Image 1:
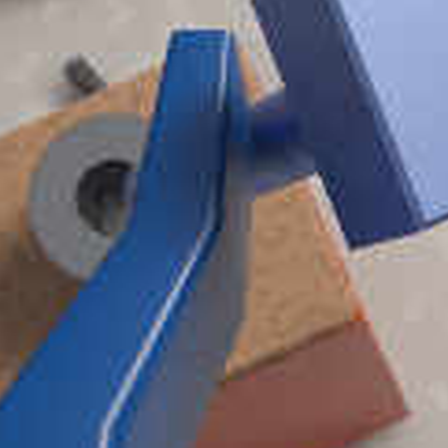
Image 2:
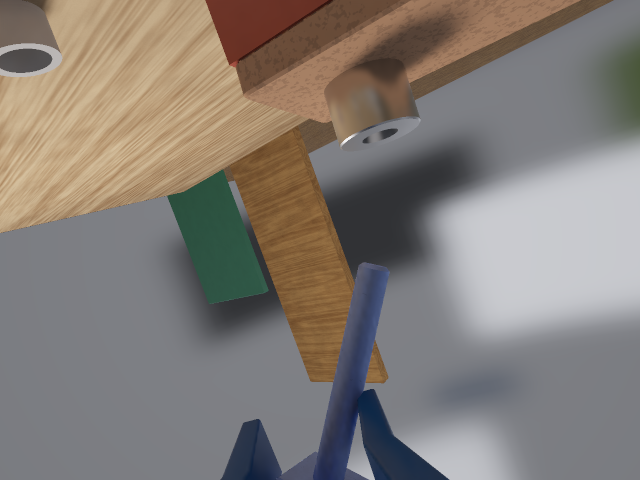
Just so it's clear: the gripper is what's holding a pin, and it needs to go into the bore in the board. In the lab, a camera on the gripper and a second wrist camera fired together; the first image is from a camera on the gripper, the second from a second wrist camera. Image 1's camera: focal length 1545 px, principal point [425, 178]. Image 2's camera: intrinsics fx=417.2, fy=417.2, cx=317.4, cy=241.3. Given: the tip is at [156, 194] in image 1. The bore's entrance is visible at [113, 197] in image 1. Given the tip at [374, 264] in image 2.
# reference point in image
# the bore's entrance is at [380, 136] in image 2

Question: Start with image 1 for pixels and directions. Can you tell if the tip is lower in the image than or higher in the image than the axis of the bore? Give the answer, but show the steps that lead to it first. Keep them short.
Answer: Tip at [156, 194], bore at [113, 197]
Gap along the axis ≈ 31.8 mm
Pushed straight in, it lands at [200, 232]
Its miss has a component of 34.8 px down in the image
Scale that way ≈ 7.93 px/mm
Offset = 34.8 / 7.93 = 4.4 mm
Final answer: lower
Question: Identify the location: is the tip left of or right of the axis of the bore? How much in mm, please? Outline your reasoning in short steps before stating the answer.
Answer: Tip at [156, 194], bore at [113, 197]
Gap along the axis ≈ 31.8 mm
Pushed straight in, it lands at [200, 232]
Its miss has a component of 87.7 px right
Scale that way ≈ 7.93 px/mm
Offset = 87.7 / 7.93 = 11.1 mm
Final answer: 11.1 mm right
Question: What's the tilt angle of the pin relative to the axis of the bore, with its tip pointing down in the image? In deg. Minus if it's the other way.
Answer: 1
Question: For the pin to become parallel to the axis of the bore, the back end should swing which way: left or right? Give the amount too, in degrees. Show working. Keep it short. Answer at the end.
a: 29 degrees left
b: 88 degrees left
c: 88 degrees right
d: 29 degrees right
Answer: Tip at [156, 194]
50 mm back along its center line: [369, 100]
If it were straight, that would be at [39, 93]
The difference has a component of 317.9 px right
At about 13.24 px/mm, that's 317.9 / 13.24 = 24.0 mm
Its back end leans asin(24.0 / 50) = 29° that way, so its tip points left
Final answer: a
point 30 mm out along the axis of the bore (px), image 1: [57, 156]
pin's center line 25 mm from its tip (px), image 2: [353, 361]
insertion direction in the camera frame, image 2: [-0.28, -0.96, 0.04]
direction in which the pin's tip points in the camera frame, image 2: [0.21, -0.98, -0.02]
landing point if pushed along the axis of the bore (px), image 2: [339, 144]
